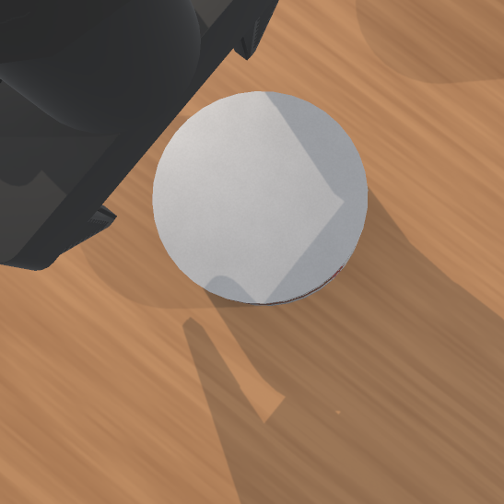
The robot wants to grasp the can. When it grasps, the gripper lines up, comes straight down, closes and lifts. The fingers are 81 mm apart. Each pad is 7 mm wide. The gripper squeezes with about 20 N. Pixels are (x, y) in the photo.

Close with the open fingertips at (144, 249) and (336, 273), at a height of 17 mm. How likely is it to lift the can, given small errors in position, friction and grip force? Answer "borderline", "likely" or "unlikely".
borderline
